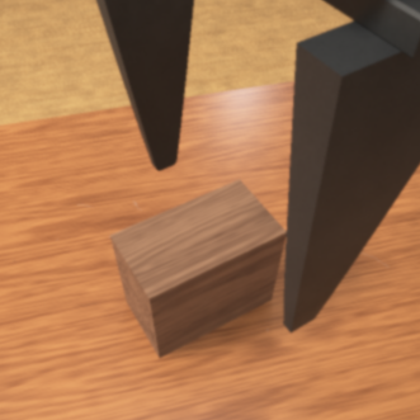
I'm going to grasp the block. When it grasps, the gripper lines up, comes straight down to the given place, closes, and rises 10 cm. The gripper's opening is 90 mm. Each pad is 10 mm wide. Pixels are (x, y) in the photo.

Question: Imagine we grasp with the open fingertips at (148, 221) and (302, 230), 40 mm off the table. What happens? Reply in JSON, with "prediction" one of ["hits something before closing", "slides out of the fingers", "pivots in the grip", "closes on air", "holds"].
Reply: {"prediction": "slides out of the fingers"}
